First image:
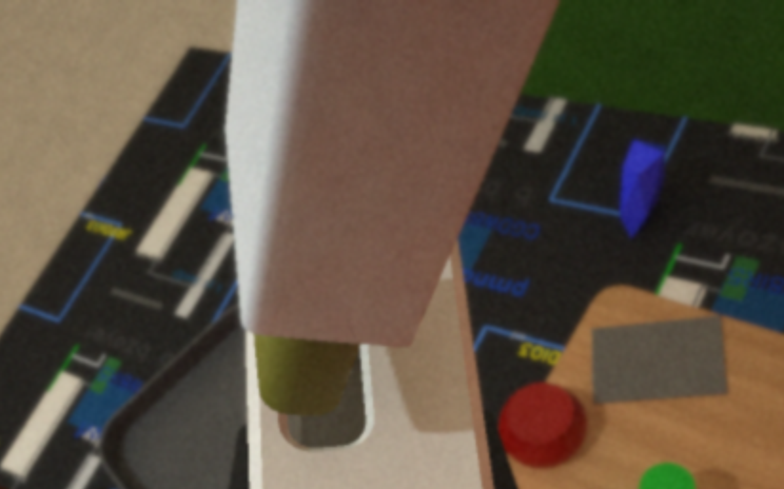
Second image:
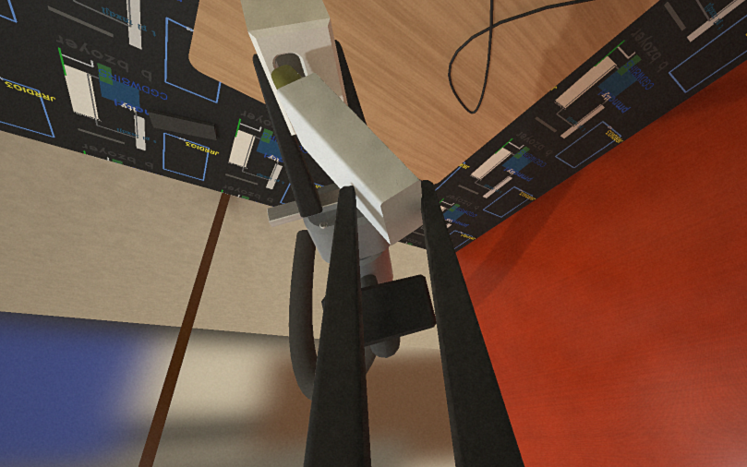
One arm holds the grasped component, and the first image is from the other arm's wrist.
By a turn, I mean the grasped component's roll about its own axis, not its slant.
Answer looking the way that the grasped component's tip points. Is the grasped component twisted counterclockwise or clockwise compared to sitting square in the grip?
counterclockwise
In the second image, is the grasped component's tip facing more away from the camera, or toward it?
away
